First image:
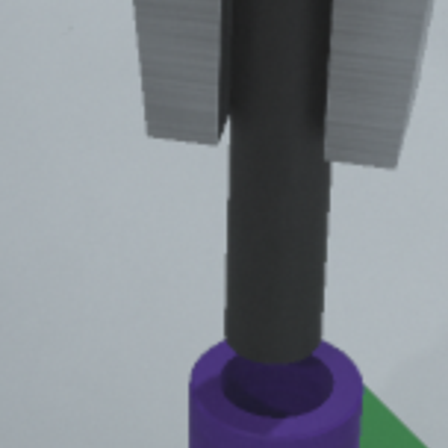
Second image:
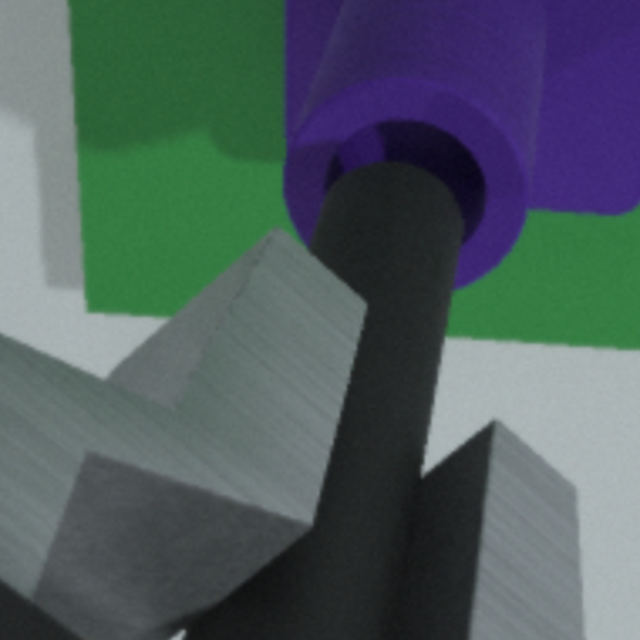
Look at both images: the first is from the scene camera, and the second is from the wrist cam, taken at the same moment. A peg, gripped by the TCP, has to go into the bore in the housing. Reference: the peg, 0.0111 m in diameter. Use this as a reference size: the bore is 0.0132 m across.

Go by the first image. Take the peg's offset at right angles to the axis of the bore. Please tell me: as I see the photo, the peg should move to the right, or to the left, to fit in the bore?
To the right
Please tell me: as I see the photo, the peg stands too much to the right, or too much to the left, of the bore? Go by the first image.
Too much to the left
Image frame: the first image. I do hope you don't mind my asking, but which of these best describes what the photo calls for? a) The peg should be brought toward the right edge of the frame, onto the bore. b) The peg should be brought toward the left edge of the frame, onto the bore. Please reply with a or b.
a
